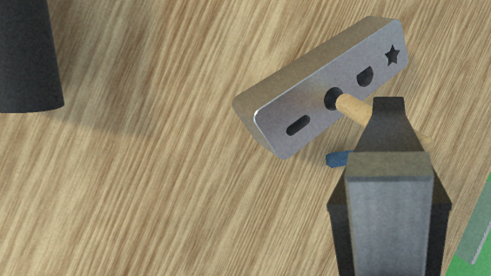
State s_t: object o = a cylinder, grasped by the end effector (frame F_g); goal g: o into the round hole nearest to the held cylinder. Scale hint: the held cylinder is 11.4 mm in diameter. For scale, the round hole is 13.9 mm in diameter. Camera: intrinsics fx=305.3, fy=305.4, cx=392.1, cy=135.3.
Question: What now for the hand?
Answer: Swing the cylinder's tail end 5° toward the top of the picture and 8° to the far side, pivoting on its leading end. Shift the cylinder 4.2 mm to the near side. Then guide it straight in.
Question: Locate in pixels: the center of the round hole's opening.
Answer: (334, 98)
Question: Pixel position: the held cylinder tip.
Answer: (343, 102)
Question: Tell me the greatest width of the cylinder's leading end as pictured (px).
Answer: 15
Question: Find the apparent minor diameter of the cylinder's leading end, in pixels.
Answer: 13
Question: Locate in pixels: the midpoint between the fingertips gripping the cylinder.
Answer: (388, 123)
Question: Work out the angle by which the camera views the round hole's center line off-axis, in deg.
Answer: 40
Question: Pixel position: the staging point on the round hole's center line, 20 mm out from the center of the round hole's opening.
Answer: (356, 108)
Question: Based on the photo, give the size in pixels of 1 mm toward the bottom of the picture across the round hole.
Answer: 1.8
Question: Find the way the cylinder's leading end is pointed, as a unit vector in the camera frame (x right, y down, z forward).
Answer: [-0.61, -0.37, 0.70]
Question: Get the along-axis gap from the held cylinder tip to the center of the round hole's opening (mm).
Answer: 3.7
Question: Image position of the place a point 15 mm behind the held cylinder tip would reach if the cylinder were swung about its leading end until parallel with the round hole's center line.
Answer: (360, 109)
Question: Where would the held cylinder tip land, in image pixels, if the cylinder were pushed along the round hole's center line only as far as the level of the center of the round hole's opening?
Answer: (339, 100)
